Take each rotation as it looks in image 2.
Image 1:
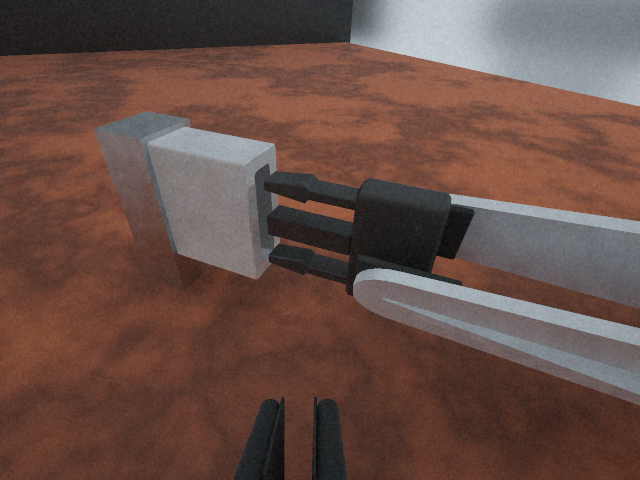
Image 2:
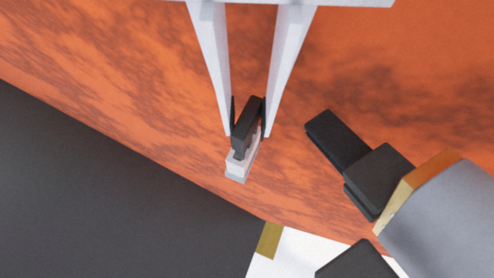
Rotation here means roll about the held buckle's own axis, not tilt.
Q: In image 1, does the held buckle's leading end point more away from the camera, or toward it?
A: away

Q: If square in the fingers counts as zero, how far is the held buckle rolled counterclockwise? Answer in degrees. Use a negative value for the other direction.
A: -23

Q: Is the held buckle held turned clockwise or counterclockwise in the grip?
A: clockwise
